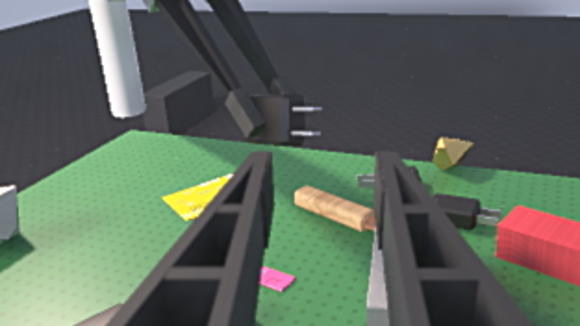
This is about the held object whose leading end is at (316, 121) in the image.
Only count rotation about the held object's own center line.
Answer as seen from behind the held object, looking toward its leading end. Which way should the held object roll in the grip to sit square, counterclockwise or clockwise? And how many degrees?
17° clockwise
